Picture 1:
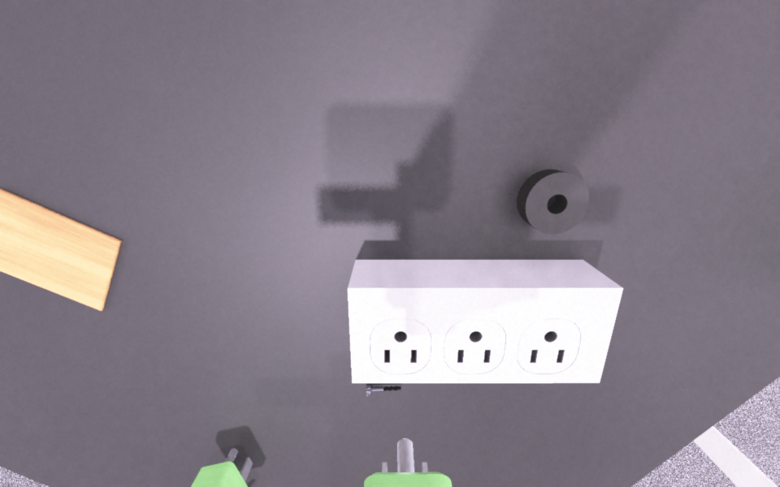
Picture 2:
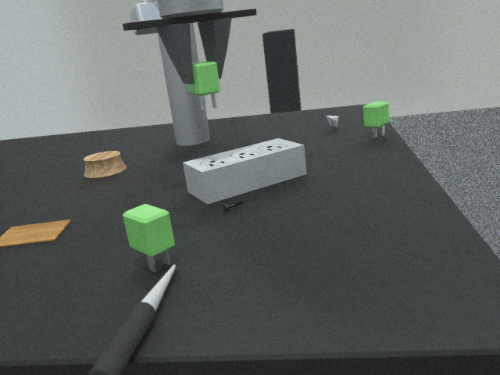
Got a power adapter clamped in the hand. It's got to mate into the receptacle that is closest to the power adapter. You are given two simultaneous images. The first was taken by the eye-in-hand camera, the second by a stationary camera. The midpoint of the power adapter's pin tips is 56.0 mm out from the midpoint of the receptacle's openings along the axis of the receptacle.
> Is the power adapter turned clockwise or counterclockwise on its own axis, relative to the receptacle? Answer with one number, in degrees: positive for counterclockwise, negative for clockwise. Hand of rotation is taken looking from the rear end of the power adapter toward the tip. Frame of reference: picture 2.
0
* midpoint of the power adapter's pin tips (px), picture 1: (404, 456)
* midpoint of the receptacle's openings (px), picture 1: (400, 347)
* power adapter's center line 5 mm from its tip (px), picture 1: (405, 471)
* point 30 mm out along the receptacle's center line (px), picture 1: (402, 395)
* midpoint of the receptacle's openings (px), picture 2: (214, 162)
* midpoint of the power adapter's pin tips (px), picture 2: (206, 108)
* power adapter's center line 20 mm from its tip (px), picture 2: (203, 88)
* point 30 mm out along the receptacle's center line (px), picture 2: (210, 134)
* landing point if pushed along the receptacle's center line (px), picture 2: (214, 162)
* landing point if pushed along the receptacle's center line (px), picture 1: (400, 347)
